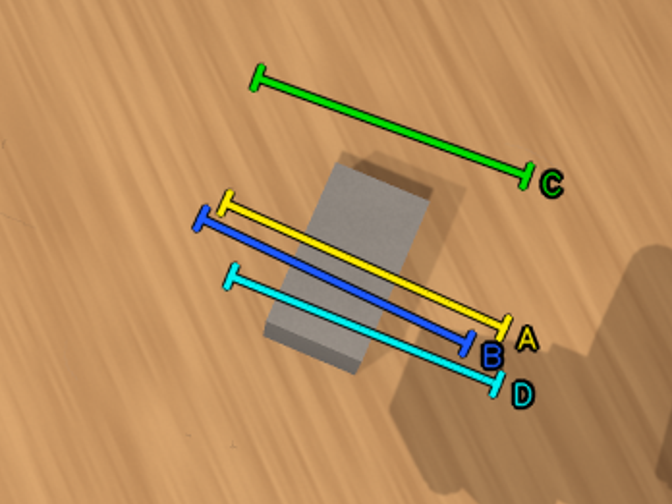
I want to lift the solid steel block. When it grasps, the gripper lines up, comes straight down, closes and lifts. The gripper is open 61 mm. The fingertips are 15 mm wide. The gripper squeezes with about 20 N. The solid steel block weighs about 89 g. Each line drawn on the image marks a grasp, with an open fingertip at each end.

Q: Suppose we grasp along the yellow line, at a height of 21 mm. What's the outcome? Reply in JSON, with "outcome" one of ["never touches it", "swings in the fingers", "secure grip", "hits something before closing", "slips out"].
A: {"outcome": "never touches it"}
